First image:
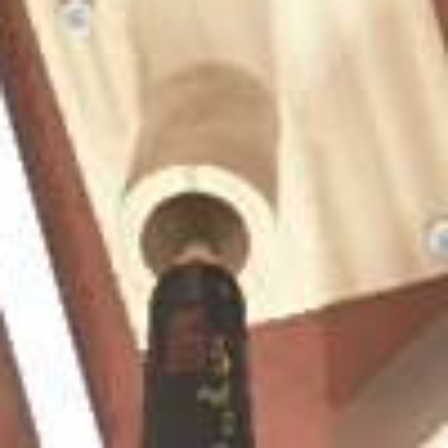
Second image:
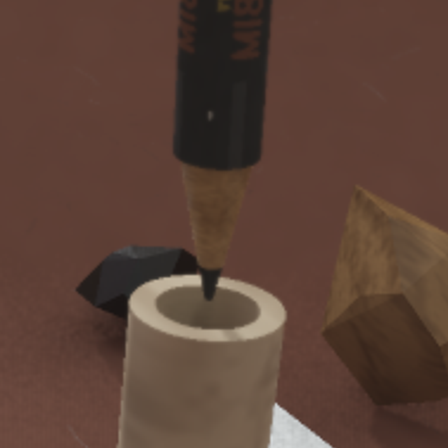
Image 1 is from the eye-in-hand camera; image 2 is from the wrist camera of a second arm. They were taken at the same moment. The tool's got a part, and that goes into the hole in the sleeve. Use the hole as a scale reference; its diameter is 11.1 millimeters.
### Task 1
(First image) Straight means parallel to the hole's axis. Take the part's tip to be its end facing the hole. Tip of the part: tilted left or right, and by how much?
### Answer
Left by 3°
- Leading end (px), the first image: [197, 241]
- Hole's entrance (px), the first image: [194, 243]
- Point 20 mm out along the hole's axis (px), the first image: [182, 328]
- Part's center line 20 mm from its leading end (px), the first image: [197, 322]
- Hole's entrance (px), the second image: [208, 306]
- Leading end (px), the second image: [208, 298]
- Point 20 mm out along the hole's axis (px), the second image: [227, 125]
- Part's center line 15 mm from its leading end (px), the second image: [216, 164]
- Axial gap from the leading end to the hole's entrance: 1.3 mm
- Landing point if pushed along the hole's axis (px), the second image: [207, 309]
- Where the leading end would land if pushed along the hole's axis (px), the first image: [197, 236]
